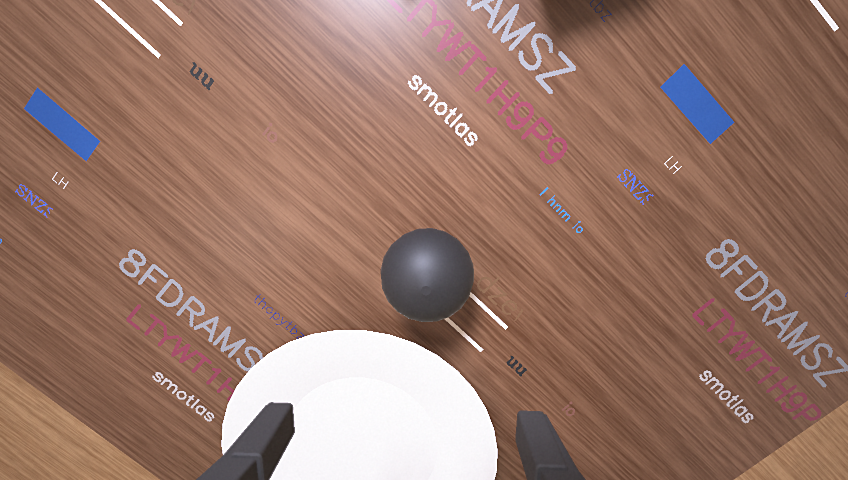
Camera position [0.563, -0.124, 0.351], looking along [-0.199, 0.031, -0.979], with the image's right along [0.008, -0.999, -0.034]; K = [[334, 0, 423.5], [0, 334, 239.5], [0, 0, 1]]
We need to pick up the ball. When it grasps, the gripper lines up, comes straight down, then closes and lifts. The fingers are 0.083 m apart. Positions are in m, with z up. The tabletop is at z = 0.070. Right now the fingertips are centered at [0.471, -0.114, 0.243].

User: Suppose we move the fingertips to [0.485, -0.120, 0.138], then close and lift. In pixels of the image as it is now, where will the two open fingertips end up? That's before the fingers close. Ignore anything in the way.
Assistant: [366, 288] and [490, 291]

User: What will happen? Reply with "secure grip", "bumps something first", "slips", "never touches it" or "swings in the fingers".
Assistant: slips
